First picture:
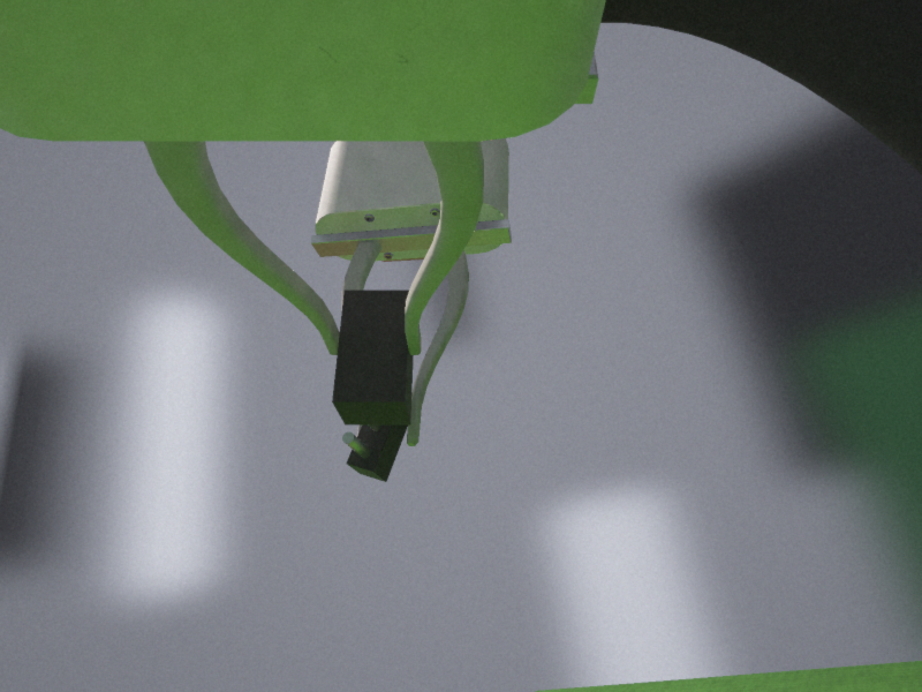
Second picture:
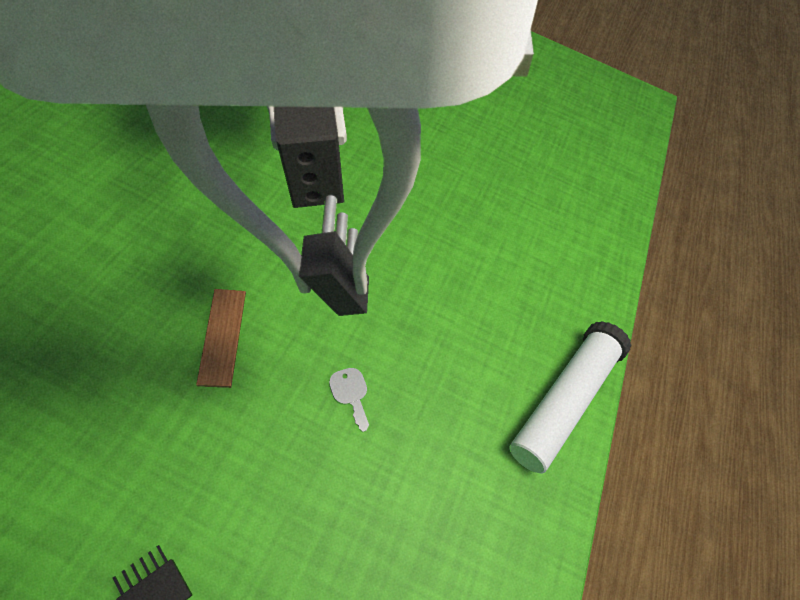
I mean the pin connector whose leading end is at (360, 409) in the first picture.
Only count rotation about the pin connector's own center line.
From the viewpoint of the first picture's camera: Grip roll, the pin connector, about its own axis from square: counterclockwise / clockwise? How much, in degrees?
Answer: Clockwise, 16°

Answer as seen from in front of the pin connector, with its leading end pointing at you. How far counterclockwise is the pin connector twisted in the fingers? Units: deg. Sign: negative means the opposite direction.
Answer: -16

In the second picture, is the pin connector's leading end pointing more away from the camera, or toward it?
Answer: Away
